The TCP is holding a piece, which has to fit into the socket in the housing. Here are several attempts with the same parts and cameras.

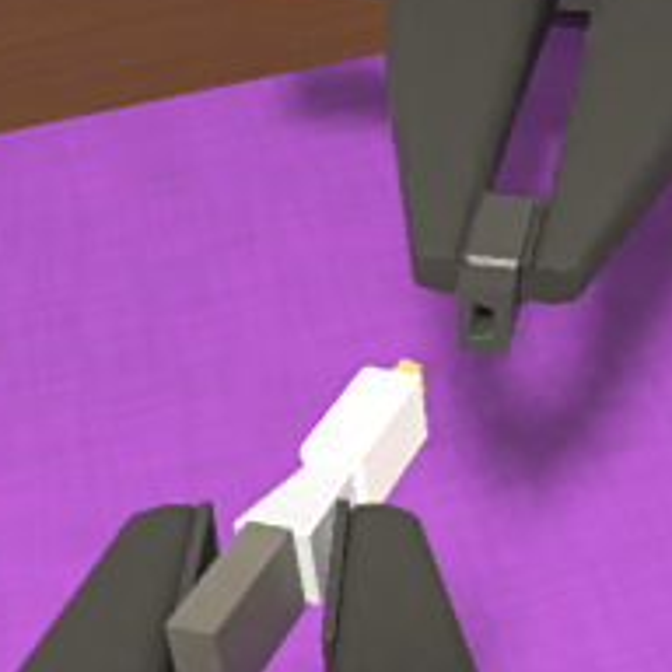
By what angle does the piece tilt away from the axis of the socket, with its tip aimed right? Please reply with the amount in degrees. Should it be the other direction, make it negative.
+12

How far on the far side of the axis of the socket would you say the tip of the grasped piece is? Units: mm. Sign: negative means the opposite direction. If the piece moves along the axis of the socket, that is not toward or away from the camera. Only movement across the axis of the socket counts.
-8.2

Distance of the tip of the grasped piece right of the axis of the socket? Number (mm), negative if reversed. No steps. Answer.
-5.2

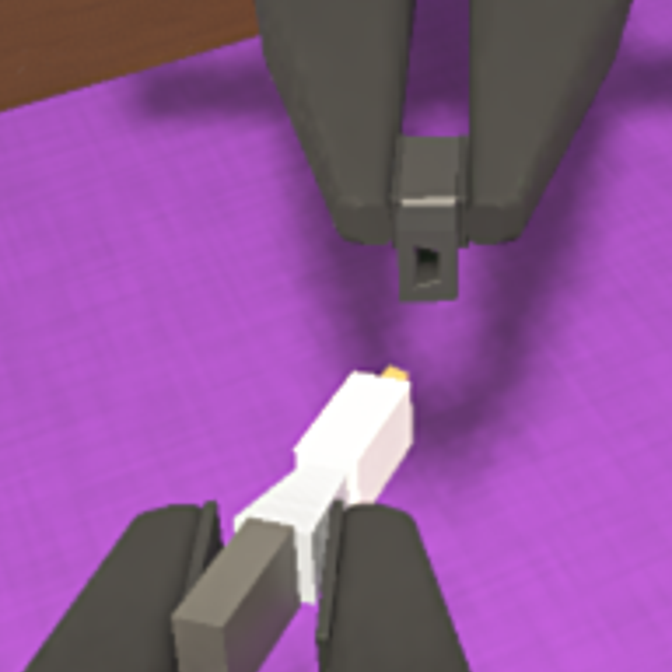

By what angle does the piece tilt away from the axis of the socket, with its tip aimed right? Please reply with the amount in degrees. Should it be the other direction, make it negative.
+18

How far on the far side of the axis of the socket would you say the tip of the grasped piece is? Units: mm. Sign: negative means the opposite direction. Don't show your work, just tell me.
+5.2

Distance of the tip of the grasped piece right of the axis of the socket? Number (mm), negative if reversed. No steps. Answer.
-2.1

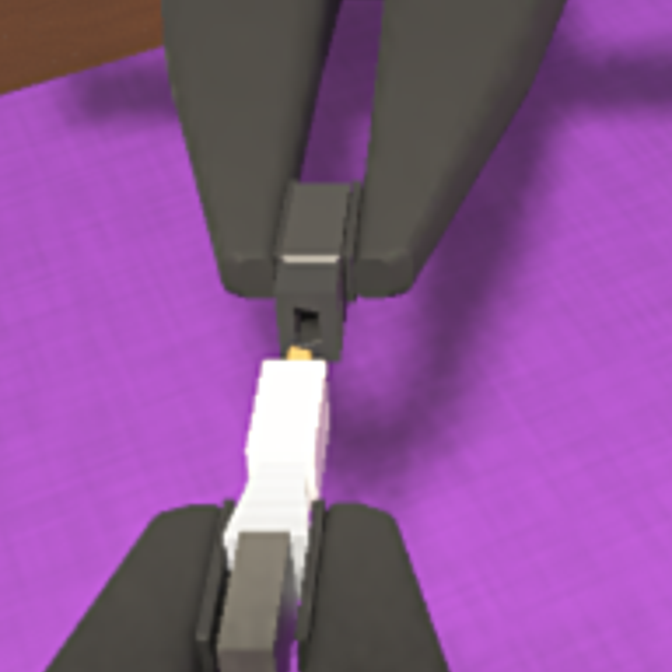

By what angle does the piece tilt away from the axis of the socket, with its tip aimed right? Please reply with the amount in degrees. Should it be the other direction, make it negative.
0

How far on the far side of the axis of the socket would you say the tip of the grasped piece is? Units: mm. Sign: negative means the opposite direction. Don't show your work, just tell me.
0.0

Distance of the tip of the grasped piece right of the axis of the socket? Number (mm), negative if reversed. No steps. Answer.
0.0

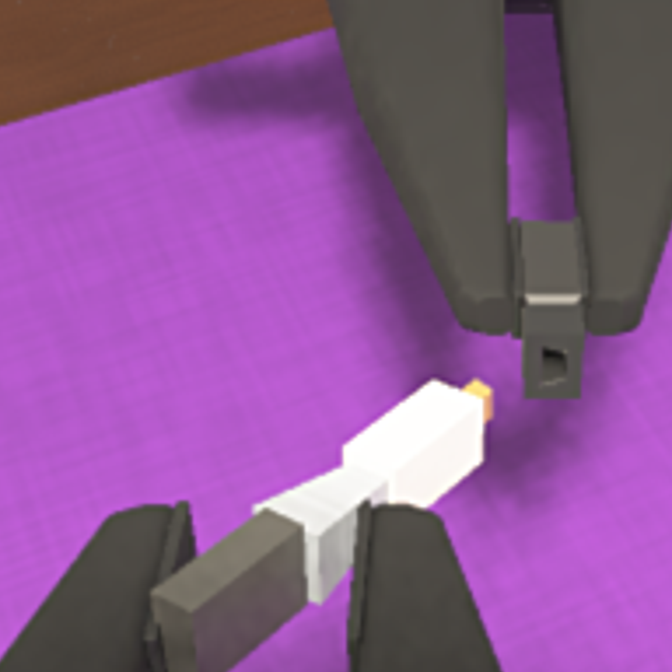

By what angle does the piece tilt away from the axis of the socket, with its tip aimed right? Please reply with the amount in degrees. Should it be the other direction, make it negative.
+34

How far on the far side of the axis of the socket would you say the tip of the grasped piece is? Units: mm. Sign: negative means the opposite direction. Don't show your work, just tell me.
-5.1

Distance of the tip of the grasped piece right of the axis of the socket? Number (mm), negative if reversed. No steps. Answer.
-7.2

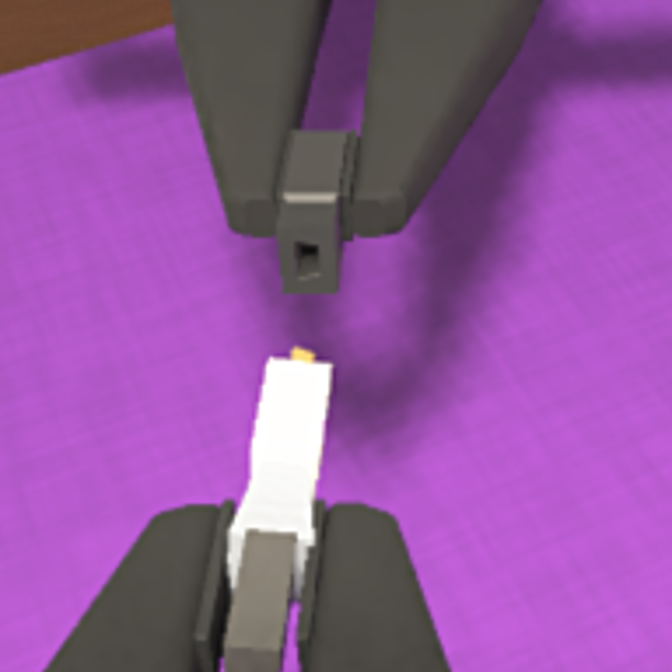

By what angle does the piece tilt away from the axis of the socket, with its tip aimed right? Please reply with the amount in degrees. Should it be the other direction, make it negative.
0

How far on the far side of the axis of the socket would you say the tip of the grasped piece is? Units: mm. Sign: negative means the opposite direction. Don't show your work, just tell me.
-0.8

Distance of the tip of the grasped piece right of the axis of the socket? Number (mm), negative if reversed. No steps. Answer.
+1.2

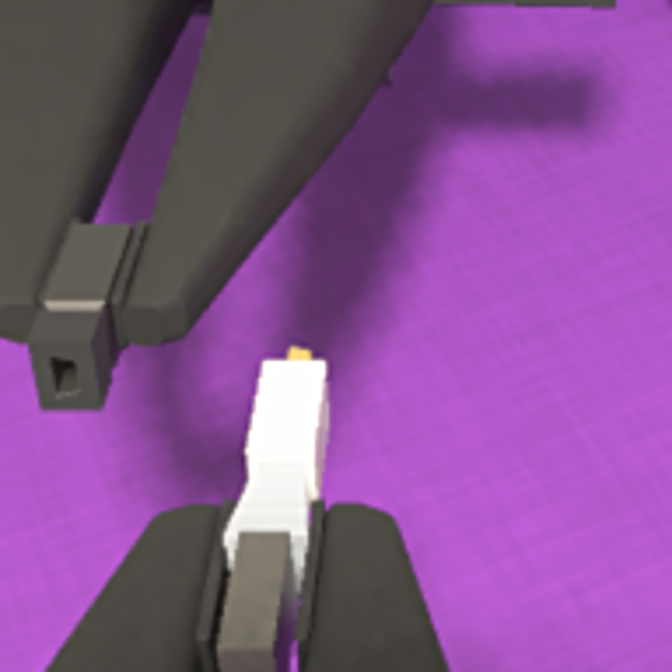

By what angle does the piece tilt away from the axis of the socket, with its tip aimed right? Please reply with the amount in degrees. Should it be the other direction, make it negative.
0

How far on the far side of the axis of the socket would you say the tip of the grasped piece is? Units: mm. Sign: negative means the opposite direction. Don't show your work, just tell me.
-8.9

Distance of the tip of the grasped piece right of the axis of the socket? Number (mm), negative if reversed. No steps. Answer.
+21.8
